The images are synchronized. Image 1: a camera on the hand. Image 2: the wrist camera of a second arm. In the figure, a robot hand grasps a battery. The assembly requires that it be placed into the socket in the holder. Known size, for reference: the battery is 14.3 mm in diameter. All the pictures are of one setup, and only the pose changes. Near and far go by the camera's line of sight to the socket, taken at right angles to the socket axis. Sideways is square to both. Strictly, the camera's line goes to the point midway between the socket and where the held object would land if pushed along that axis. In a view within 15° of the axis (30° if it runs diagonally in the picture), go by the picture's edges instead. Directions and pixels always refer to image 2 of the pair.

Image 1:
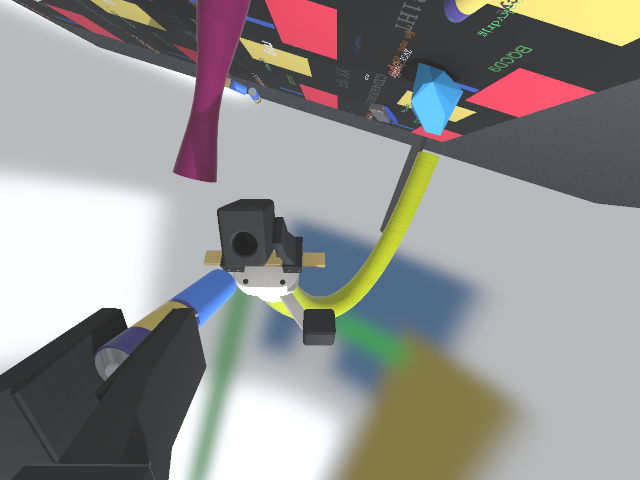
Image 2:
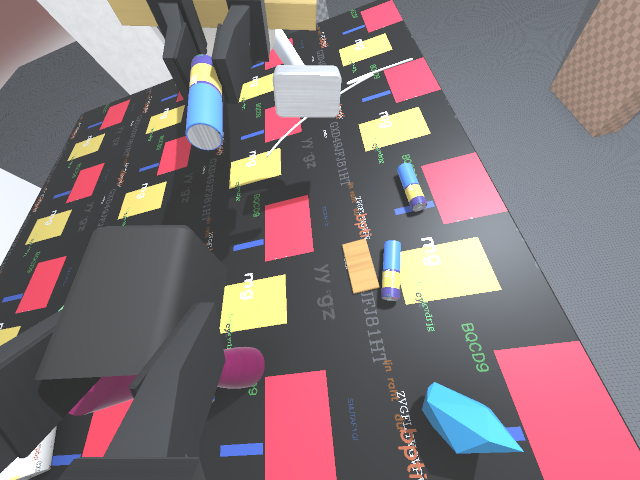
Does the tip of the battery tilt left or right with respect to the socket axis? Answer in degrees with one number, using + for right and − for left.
+6
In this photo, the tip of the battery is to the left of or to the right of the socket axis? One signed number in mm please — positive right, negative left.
+3
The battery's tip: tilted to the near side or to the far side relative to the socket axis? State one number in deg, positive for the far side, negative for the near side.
-5
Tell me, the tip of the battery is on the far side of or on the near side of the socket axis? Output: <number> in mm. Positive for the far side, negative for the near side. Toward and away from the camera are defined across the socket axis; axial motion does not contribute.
-5
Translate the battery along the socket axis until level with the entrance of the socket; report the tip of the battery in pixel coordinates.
[182, 240]
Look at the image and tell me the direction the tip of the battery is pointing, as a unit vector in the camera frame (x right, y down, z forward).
[0.18, 0.88, -0.44]

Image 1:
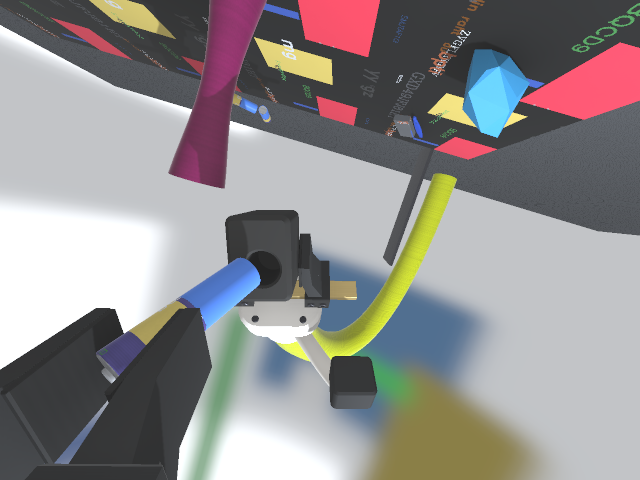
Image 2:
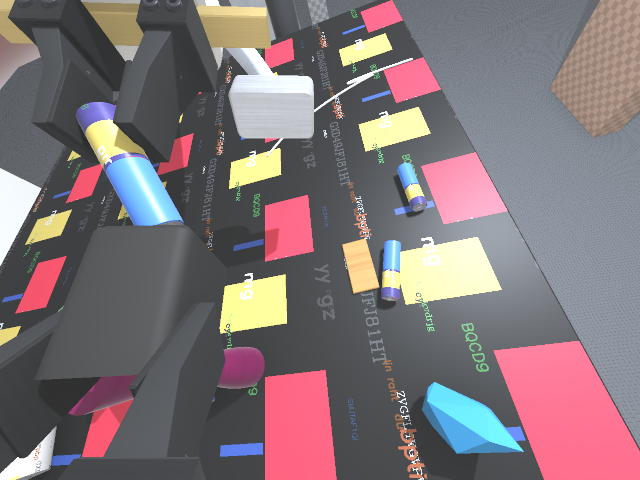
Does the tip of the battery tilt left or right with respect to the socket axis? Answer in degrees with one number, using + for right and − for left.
+35
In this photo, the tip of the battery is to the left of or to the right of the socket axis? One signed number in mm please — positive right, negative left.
-4
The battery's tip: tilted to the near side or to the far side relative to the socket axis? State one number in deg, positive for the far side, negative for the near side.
0
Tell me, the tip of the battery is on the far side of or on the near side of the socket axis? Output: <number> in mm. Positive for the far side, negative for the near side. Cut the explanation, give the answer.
+3
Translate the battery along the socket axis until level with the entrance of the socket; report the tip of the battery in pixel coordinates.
[160, 245]
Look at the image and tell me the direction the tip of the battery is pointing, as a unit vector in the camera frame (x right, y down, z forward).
[0.51, 0.86, -0.06]
